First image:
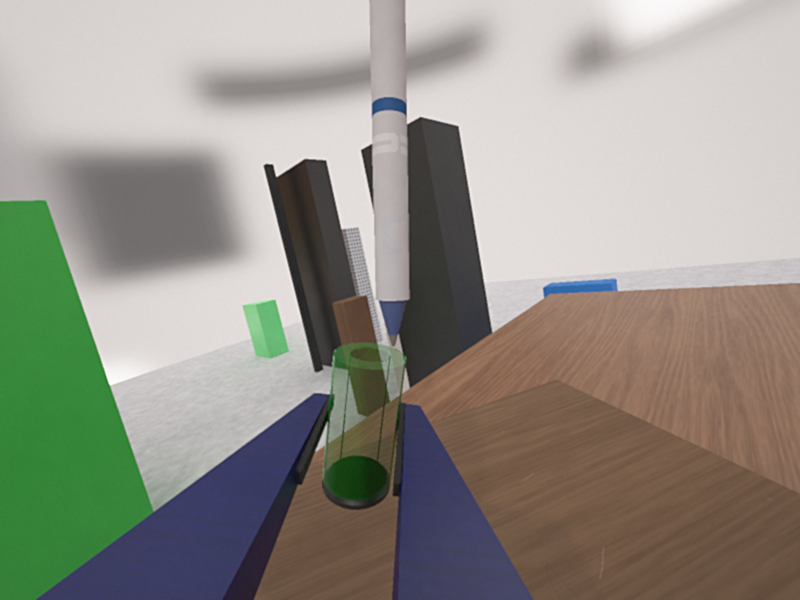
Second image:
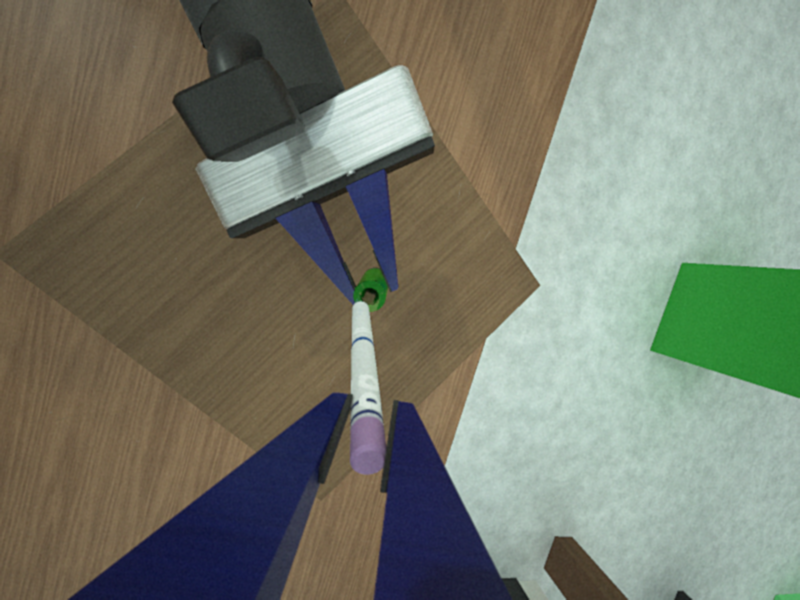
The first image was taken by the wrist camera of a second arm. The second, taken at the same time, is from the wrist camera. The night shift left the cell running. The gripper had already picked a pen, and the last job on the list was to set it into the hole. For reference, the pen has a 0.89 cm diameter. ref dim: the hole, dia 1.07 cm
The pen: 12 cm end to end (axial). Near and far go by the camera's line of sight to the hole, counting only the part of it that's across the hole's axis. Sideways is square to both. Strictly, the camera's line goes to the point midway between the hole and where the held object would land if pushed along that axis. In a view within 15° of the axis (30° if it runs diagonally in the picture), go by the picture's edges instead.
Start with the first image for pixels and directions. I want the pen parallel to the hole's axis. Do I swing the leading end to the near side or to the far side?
Far side
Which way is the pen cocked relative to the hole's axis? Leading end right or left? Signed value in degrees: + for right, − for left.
+7
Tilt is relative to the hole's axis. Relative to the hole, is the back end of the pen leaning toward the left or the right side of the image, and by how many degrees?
Toward the left side, 7 degrees
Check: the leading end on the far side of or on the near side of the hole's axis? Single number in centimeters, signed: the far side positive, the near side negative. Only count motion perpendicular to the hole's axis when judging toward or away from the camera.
+0.01
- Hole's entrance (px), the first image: (370, 353)
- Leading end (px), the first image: (393, 346)
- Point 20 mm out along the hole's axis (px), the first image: (378, 279)
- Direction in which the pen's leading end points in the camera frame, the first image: [0.01, 1.00, 0.08]
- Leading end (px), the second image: (360, 302)
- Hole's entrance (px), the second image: (369, 296)
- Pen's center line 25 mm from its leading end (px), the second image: (361, 317)
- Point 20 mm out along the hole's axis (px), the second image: (365, 307)
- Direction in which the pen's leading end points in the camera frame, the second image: [-0.15, -0.29, 0.94]
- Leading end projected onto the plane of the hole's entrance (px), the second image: (360, 300)
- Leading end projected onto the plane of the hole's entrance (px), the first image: (392, 355)
